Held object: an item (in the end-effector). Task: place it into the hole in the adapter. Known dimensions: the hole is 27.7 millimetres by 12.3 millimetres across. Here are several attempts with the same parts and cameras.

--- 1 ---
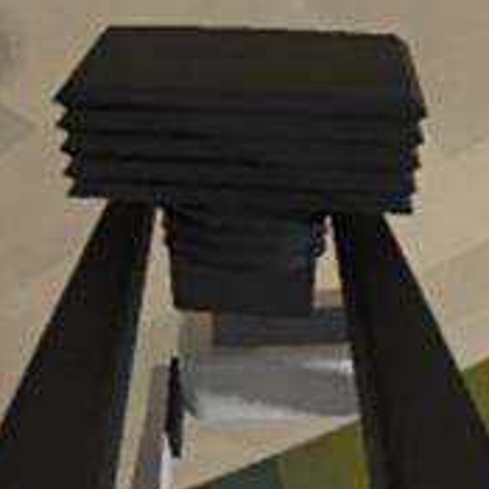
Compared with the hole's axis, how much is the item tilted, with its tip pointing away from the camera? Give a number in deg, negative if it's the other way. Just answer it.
5.4
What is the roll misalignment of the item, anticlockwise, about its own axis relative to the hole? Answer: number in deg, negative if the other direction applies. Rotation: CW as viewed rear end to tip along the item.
-5.4
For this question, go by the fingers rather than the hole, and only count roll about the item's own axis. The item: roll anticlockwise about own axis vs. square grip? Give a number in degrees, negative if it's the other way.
-5.4
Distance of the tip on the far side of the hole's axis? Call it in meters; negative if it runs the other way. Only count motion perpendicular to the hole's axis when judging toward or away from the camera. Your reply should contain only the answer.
-0.0007
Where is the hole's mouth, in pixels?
x=280, y=326
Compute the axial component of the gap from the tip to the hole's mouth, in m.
0.0079

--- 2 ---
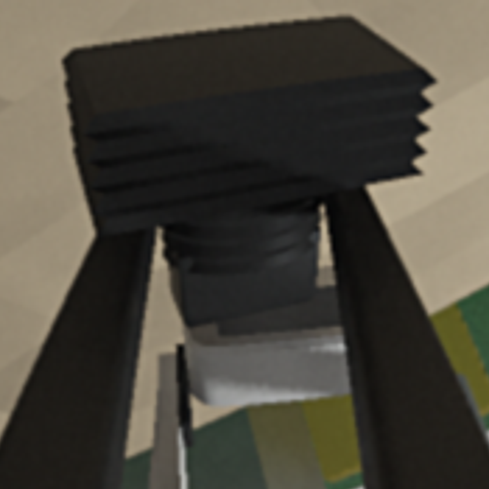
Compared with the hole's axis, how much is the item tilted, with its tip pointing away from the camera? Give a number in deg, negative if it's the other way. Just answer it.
-0.2
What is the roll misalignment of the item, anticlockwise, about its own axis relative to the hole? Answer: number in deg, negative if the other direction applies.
14.0
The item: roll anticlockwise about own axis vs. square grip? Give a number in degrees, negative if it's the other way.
18.8
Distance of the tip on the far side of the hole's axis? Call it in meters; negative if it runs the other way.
-0.0015
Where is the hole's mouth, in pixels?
x=285, y=309
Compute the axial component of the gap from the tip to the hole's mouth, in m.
0.0049

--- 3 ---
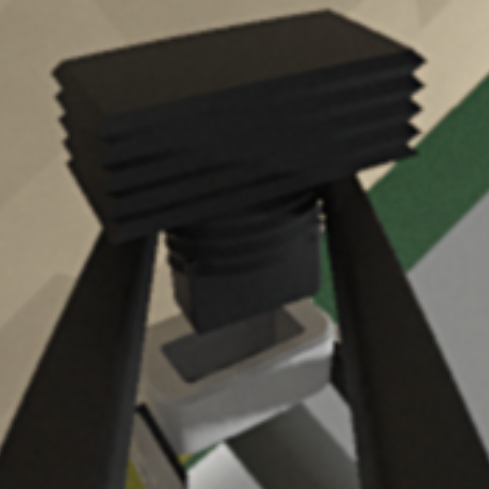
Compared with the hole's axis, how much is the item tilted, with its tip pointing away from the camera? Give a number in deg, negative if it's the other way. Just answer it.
-1.7
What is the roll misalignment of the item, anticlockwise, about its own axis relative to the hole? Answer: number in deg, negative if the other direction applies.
-5.8
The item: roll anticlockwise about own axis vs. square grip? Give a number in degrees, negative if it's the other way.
26.0
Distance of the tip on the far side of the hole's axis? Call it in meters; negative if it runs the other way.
0.0001
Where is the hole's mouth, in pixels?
x=233, y=339
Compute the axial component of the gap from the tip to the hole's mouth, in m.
0.0104

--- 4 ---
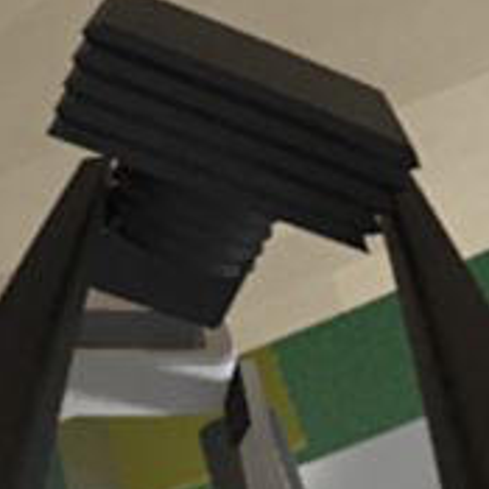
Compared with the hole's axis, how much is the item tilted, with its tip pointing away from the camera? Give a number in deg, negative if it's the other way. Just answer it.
-2.7
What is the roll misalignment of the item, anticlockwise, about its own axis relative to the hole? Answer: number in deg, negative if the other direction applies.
-12.6
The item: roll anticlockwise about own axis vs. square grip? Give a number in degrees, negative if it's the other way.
1.1
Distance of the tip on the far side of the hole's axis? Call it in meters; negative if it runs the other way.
-0.0072
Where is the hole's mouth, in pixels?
x=138, y=329
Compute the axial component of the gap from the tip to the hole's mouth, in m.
0.0160

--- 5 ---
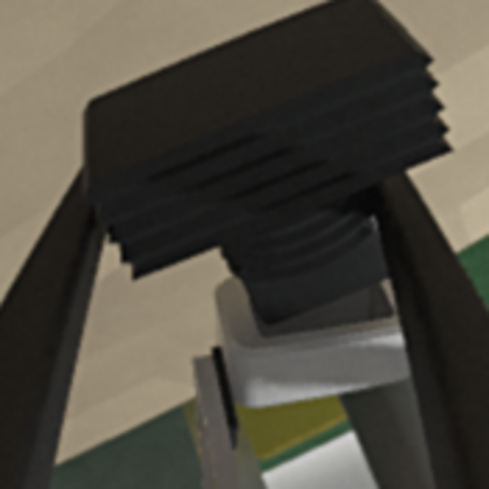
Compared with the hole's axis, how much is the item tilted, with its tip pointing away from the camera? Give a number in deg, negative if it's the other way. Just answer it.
7.6
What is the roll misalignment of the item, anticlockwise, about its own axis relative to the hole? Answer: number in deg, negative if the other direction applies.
-1.7
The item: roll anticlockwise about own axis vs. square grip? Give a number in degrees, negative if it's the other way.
10.9
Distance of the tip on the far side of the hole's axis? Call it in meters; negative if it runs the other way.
0.0005
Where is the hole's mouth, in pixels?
x=322, y=306
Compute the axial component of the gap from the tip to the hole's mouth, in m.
0.0052

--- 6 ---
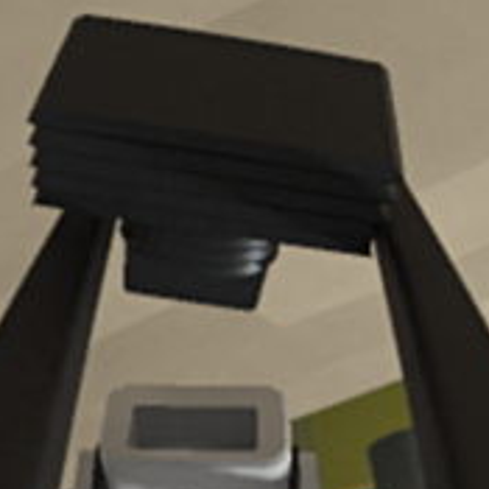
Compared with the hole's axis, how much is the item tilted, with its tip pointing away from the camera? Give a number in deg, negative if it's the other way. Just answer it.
12.7
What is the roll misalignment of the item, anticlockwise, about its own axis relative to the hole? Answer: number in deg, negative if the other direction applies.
-2.8
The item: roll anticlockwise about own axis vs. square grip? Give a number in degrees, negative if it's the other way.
-3.7
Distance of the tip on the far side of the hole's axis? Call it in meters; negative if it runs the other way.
0.0110
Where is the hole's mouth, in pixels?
x=193, y=427
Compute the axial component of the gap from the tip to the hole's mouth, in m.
0.0316

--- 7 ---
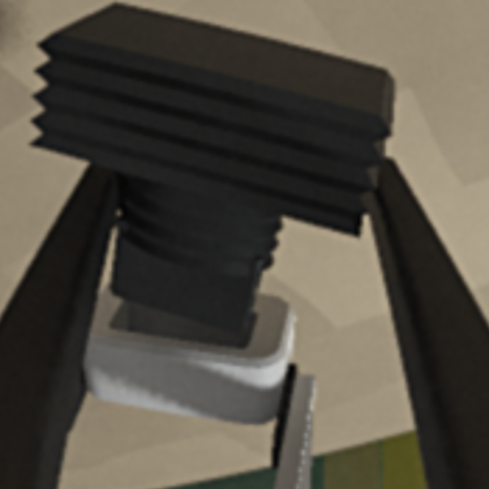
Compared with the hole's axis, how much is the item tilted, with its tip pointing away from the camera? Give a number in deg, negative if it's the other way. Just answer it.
1.4
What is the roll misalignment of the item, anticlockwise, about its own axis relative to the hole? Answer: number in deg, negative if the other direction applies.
-1.4
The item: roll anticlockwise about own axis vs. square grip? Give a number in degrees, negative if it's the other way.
-12.6
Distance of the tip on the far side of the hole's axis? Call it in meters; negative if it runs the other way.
-0.0021
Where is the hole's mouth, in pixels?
x=183, y=320
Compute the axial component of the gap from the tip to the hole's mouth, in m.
0.0063

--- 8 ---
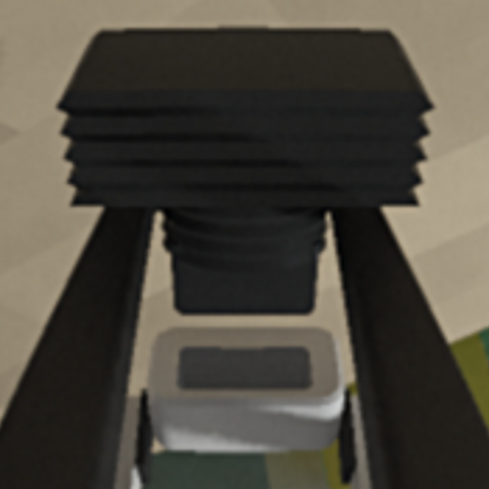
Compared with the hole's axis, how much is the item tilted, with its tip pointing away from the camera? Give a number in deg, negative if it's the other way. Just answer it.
0.0
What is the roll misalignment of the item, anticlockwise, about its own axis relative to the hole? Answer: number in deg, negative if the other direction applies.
0.0
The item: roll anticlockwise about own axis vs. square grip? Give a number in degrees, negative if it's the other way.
0.0
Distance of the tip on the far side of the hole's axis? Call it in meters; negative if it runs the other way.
0.0000
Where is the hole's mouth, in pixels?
x=244, y=368
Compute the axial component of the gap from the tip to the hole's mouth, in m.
0.0196
